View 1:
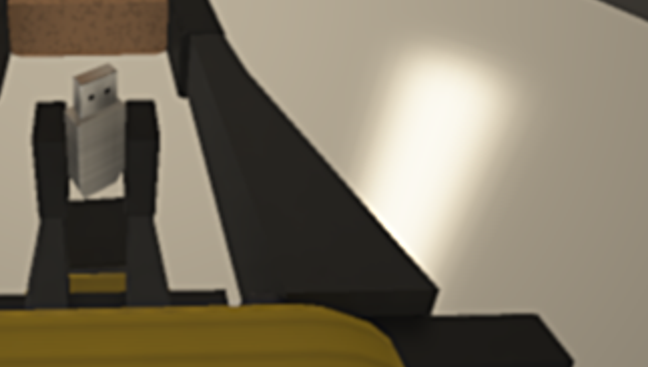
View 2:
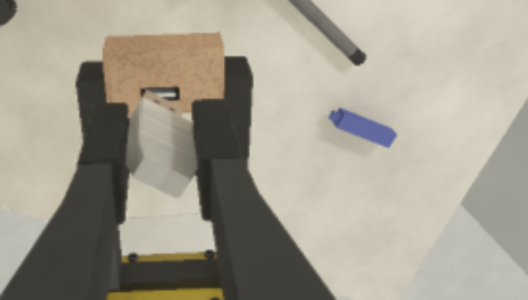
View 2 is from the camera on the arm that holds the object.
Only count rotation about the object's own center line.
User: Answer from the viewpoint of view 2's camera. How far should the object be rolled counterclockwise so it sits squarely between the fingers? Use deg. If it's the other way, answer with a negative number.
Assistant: 31
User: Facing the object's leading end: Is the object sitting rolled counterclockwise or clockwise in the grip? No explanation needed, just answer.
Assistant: Counterclockwise
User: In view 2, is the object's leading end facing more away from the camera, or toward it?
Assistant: Away
